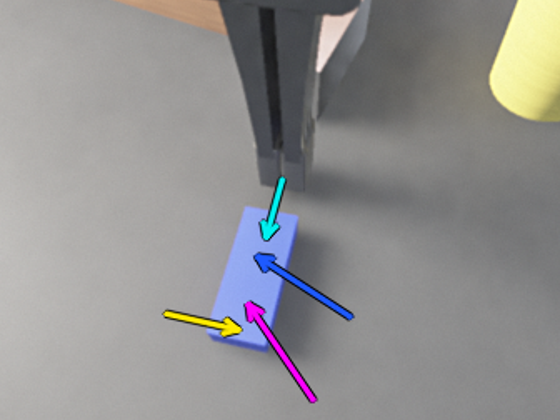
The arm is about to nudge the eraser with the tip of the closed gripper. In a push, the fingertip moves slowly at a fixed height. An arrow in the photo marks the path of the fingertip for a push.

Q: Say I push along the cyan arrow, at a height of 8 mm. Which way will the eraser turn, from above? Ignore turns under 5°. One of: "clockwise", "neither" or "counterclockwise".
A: neither
